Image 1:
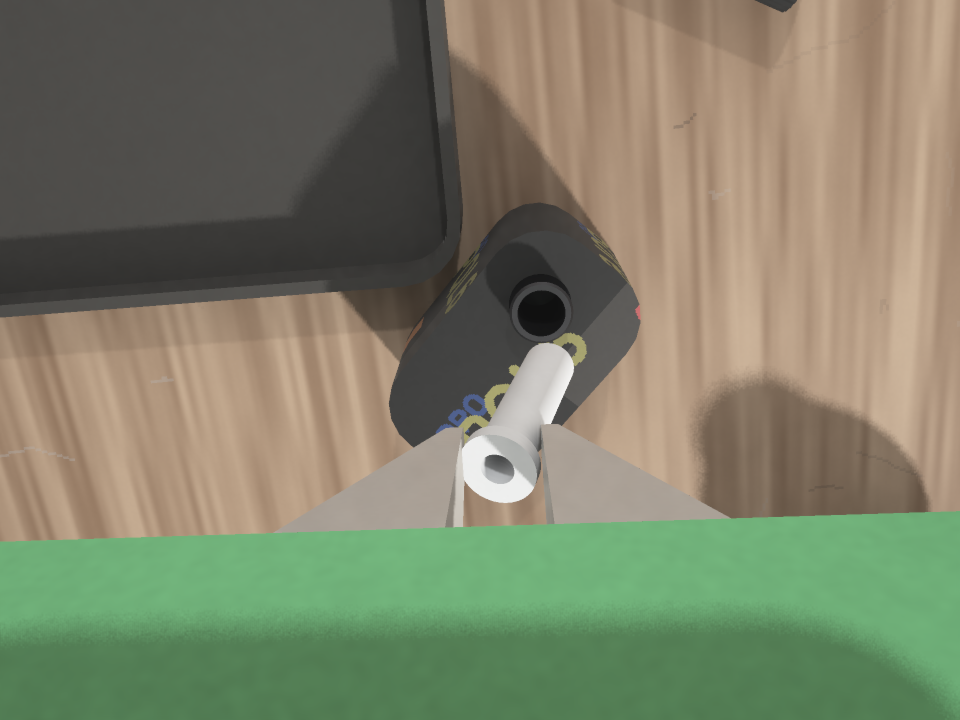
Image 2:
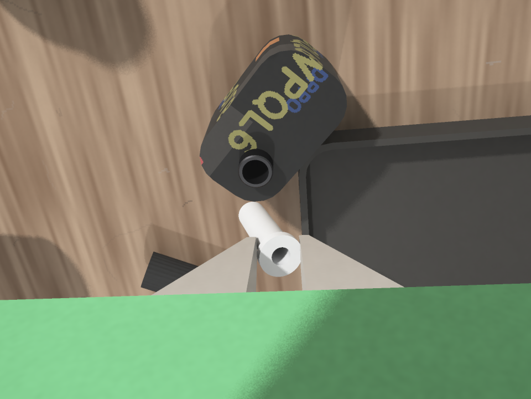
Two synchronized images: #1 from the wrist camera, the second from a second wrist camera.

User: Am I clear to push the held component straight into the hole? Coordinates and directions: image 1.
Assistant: Not yet. Swing the held component's tail end 17.1° right and 6.1° towards the camera, pivoting on its tip. Then push it straight in.
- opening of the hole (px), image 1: [541, 313]
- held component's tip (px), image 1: [549, 365]
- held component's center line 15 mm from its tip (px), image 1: [522, 419]
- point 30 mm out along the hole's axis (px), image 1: [550, 375]
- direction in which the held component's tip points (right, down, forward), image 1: [0.30, -0.46, 0.84]
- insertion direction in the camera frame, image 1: [0.02, -0.33, 0.94]
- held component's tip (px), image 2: [251, 214]
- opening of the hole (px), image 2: [255, 172]
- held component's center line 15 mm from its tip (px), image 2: [267, 236]
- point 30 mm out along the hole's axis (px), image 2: [251, 220]
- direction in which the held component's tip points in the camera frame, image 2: [-0.26, -0.30, 0.92]
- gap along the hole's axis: 26.3 mm
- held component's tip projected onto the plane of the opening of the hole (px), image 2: [255, 172]
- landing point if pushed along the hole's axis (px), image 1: [541, 312]
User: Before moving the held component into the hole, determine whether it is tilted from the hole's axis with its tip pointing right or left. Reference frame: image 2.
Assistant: left
